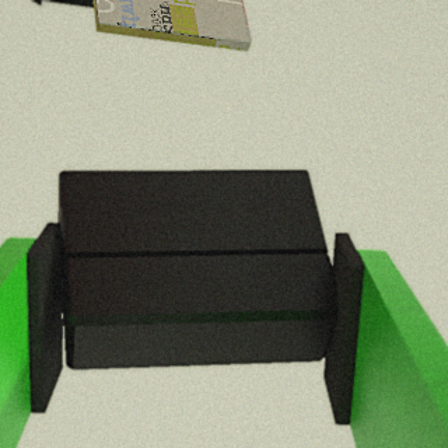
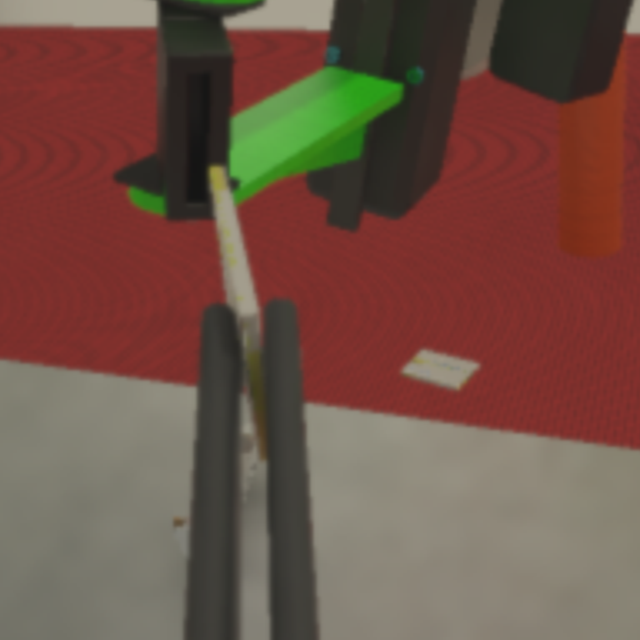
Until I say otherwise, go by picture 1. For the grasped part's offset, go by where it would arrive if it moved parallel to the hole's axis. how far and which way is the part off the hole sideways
3 mm right
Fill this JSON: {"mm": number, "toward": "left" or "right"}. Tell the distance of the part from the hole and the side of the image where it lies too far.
{"mm": 3, "toward": "right"}
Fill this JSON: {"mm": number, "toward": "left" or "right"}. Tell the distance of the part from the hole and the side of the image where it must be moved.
{"mm": 3, "toward": "left"}
